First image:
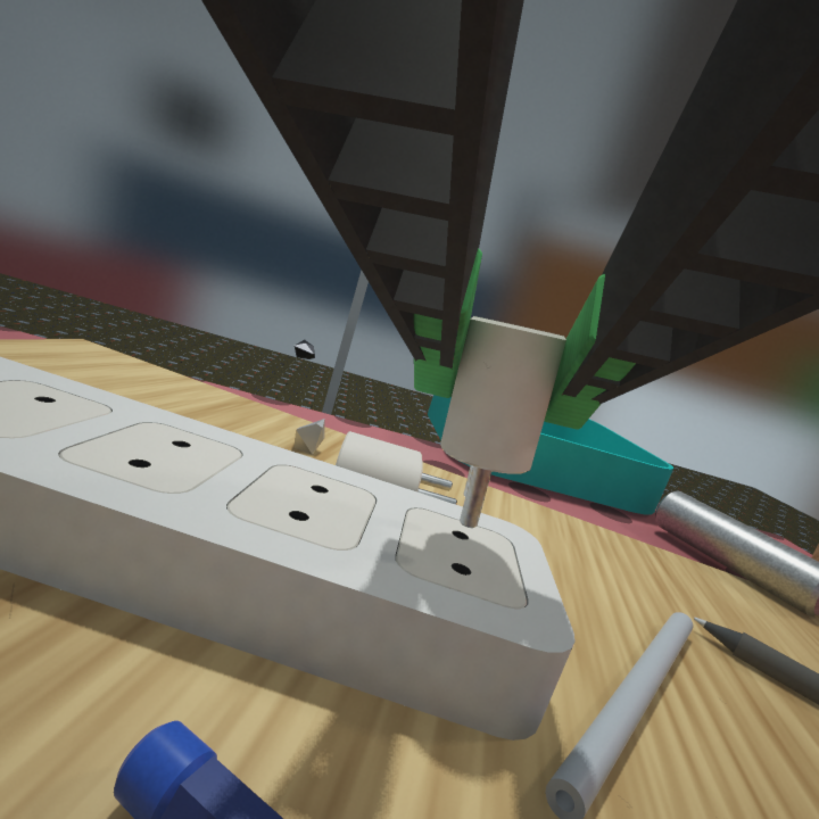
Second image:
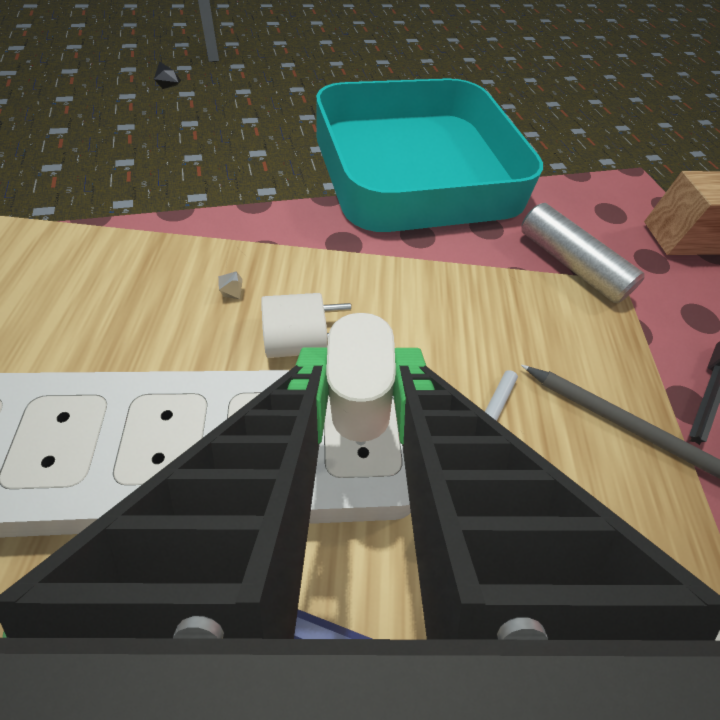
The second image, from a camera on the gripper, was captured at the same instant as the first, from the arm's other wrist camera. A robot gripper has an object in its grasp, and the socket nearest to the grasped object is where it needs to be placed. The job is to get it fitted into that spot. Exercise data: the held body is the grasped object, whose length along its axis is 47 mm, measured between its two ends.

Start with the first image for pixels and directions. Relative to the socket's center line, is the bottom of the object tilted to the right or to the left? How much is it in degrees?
5° right

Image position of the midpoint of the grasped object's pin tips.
[469, 510]

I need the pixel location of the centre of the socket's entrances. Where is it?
[460, 550]

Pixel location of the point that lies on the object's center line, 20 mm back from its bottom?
[488, 435]

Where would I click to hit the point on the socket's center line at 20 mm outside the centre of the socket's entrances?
[486, 480]

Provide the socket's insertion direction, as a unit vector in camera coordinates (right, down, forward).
[-0.29, 0.93, 0.20]

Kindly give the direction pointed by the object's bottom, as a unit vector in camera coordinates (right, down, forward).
[-0.21, 0.96, 0.20]

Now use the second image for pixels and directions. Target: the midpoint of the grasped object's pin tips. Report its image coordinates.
[360, 418]

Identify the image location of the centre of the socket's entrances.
[361, 431]

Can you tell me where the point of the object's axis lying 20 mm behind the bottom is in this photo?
[360, 394]

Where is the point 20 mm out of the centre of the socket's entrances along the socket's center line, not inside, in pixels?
[366, 409]

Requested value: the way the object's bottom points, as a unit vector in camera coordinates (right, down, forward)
[0.00, 0.56, 0.83]

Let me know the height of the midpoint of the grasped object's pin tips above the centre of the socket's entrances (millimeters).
11.0

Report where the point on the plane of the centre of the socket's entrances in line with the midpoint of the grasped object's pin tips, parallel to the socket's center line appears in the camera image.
[358, 430]

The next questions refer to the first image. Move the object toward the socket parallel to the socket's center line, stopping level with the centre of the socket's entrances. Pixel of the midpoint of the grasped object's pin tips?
[456, 548]
